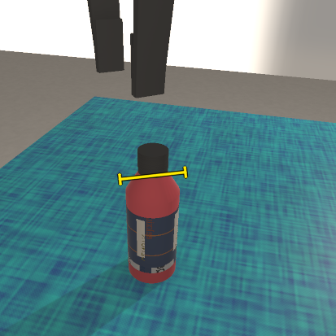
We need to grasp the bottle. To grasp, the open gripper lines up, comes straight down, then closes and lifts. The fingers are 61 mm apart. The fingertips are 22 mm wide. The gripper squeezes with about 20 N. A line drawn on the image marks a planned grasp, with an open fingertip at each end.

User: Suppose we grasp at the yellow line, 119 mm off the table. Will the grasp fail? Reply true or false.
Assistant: false
